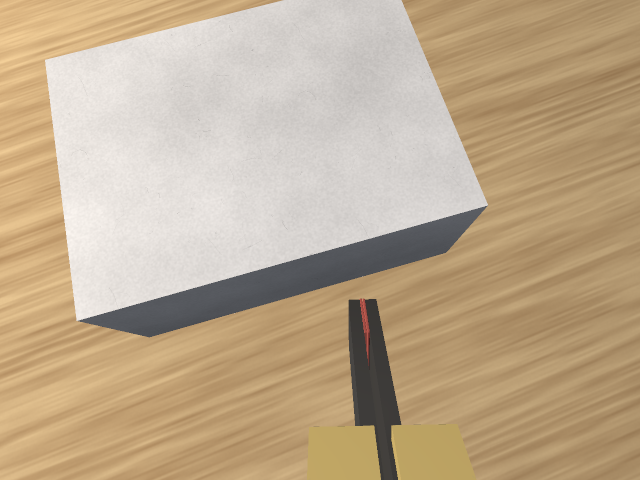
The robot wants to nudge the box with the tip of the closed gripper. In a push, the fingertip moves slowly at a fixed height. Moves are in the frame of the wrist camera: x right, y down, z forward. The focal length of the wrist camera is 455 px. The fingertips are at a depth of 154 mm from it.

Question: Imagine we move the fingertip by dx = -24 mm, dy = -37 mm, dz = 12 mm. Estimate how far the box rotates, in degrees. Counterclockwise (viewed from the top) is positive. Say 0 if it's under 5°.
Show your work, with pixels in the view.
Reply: The push goes from (362, 322) to (292, 213).
In the view, it goes mostly up.
The center of mass is at (263, 165). Projected to the push's height, it's at (269, 181).
The push's line passes through the center of mass.
Pushing up, through the center of mass, slides it with almost no turn.
Answer: 0

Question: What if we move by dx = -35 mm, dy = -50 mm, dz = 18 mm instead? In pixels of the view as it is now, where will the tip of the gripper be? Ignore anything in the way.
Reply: (264, 180)

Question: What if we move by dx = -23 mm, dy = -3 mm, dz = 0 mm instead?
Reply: (294, 311)

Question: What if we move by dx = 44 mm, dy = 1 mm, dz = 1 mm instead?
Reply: (490, 324)
